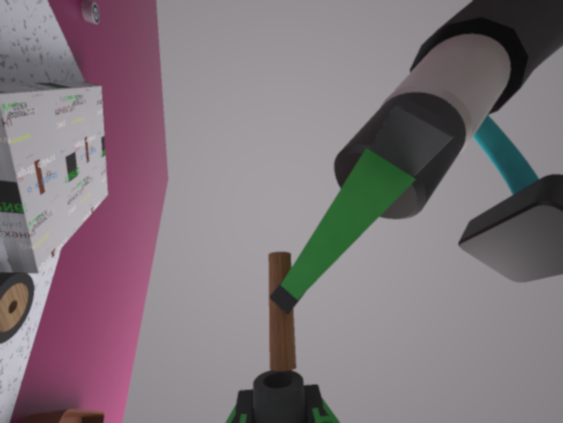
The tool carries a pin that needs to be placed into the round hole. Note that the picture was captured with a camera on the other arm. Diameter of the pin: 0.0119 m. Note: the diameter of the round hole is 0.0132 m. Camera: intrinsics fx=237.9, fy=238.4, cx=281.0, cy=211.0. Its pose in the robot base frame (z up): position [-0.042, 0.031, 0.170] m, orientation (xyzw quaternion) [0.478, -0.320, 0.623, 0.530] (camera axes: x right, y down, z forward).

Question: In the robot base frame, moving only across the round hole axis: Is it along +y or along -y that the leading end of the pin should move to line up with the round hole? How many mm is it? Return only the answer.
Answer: +y, 3 mm

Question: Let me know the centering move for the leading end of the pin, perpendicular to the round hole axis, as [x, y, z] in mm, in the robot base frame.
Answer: [-0.4, 2.7, -3.3]

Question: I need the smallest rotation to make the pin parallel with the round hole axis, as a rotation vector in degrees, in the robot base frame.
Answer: [1, 5, 11]

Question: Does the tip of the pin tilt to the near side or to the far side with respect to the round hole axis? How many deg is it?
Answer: near side, 12°

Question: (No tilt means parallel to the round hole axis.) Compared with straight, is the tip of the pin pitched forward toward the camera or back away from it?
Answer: The tip is pitched forward toward the camera.

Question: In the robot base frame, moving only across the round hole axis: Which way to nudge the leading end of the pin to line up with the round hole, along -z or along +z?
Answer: -z

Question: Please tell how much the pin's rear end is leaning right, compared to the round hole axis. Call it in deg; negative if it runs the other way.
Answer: 1

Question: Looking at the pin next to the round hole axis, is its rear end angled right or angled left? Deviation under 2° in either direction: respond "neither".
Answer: neither

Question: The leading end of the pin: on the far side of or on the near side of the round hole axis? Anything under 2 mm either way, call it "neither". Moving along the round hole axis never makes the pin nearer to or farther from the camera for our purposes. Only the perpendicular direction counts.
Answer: far side

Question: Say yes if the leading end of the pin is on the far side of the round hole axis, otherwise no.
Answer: yes

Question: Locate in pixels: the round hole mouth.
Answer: (278, 380)

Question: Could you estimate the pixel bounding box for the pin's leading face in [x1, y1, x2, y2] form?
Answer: [269, 365, 296, 371]

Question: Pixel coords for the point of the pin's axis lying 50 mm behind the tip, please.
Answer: (279, 255)

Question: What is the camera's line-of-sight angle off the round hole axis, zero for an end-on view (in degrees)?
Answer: 66°

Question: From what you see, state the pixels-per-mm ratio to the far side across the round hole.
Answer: 1.2

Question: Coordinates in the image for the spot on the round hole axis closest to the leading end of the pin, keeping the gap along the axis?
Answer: (277, 372)

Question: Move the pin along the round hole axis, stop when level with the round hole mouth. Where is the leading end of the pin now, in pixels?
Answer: (283, 375)
